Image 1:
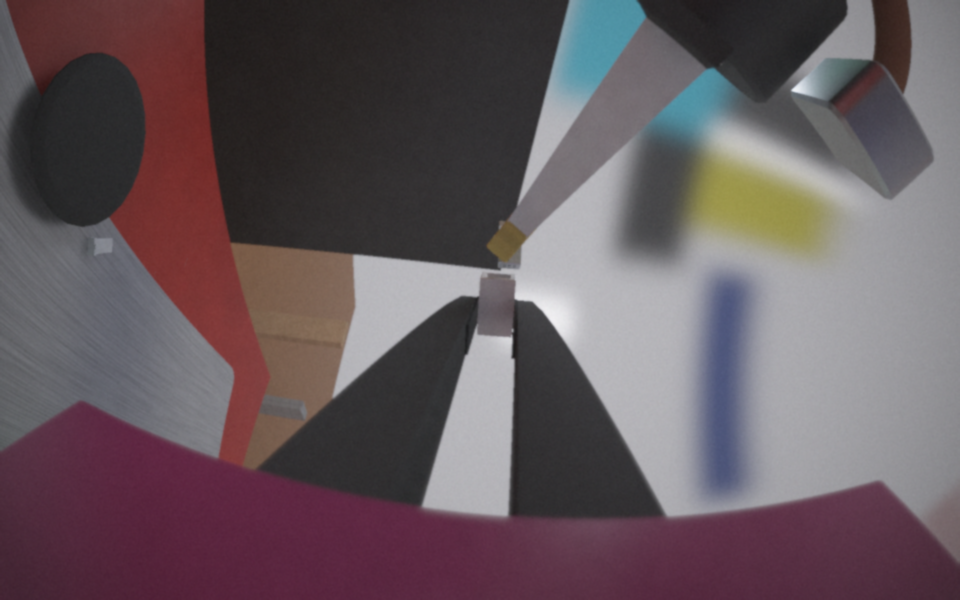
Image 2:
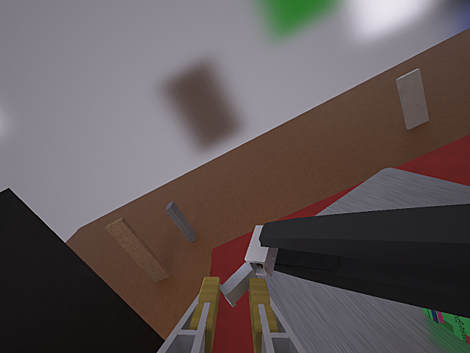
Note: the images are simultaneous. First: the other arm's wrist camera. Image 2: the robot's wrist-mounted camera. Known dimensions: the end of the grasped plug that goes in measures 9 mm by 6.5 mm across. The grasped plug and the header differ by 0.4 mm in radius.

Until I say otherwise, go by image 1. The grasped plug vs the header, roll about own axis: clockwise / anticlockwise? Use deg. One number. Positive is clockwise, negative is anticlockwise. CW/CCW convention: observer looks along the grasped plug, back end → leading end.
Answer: -2.0
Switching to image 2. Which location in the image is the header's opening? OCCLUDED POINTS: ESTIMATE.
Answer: (258, 268)
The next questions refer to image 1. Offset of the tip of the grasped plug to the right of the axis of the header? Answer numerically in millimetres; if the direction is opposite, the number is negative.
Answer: +4
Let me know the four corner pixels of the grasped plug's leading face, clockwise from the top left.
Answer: (498, 262), (521, 264), (519, 270), (497, 268)
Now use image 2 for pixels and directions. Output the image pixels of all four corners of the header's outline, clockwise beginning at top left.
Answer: (249, 262), (262, 263), (267, 274), (254, 273)
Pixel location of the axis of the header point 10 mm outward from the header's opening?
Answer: (253, 286)
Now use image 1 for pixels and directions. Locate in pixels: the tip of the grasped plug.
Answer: (509, 266)
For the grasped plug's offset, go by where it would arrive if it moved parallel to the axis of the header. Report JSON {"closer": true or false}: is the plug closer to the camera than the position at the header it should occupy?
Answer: {"closer": false}
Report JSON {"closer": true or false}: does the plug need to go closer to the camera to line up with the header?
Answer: {"closer": true}
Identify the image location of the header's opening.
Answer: (498, 275)
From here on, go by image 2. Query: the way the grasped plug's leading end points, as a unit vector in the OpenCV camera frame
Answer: [0.74, -0.56, 0.37]
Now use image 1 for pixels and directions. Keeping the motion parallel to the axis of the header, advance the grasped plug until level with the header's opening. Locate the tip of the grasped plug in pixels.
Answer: (508, 275)
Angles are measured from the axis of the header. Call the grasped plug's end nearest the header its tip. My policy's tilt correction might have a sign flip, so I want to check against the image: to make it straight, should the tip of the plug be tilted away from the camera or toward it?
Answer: The tip should be tilted away from the camera.
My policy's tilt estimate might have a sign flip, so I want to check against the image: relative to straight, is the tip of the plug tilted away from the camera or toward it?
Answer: The tip is tilted toward the camera.
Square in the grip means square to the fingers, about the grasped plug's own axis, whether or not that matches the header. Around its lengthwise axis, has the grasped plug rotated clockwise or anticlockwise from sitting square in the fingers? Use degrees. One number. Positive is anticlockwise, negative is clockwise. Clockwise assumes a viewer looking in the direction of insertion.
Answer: +31.9
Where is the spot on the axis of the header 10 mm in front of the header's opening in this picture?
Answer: (500, 250)
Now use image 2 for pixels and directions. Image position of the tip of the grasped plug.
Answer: (252, 270)
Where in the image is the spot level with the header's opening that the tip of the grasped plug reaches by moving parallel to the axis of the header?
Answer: (253, 263)
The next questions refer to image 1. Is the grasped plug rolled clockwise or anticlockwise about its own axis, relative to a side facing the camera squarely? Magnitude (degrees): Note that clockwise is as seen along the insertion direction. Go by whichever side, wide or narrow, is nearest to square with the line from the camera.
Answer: 1.6° anticlockwise
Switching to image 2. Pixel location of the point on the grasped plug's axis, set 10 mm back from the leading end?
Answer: (237, 284)
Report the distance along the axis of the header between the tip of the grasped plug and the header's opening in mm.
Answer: 4 mm
